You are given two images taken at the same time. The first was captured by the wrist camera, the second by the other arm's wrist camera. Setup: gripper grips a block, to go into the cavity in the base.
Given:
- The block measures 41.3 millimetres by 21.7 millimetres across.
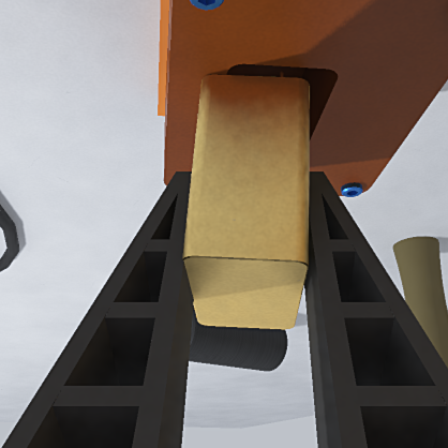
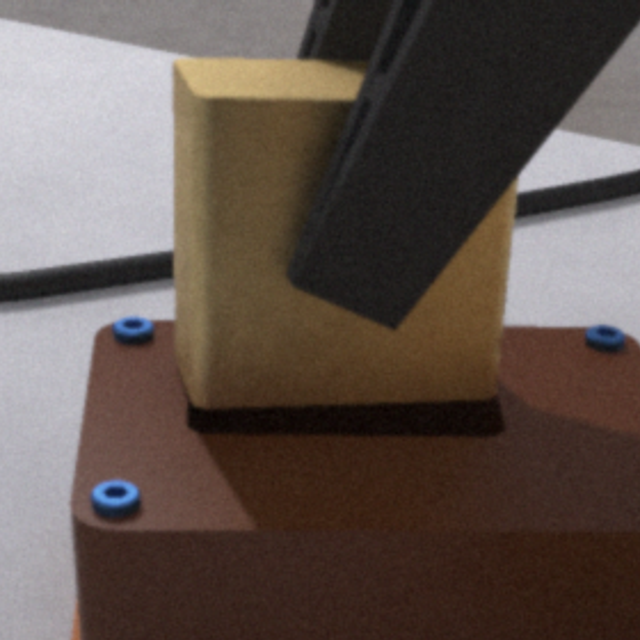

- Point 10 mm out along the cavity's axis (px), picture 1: (269, 163)

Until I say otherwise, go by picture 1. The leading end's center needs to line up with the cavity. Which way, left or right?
Right
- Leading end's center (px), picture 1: (254, 134)

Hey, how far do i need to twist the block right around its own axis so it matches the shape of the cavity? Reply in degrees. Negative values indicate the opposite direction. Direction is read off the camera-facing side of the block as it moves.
9

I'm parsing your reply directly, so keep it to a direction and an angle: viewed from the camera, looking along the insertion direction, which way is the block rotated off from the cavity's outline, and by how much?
counterclockwise 9°
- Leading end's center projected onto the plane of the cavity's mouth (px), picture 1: (254, 127)
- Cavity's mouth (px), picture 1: (267, 125)
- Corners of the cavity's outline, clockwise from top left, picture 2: (188, 355), (486, 359), (509, 437), (185, 434)

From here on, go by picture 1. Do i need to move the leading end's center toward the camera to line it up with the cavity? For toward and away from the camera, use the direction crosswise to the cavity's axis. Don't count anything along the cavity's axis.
Yes

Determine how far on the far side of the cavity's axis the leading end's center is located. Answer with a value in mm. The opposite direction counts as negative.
1
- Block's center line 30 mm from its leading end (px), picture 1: (248, 256)
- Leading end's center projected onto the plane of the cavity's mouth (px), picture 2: (333, 385)
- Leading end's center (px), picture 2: (333, 374)
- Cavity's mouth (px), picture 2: (344, 395)
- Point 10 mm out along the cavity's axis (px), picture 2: (346, 327)
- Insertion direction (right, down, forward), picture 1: [-0.04, -0.90, 0.43]

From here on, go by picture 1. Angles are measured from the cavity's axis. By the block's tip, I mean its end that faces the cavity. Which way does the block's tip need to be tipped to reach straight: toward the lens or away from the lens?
Toward the lens, by 2°.

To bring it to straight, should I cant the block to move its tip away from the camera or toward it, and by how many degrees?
Tip toward the camera, 2°

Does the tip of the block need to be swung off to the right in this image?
No.
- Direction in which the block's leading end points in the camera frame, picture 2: [-0.07, 0.85, 0.52]

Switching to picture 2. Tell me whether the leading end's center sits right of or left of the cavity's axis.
Left

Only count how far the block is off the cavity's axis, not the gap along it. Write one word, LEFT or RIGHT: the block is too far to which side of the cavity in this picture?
LEFT
